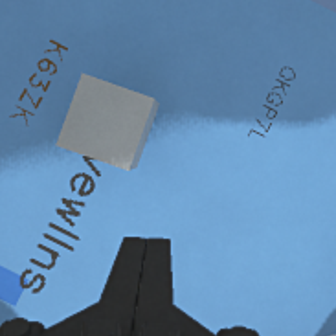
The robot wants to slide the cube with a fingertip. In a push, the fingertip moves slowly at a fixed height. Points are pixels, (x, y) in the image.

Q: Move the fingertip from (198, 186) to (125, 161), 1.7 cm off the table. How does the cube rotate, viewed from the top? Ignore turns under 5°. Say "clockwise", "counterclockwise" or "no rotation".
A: clockwise
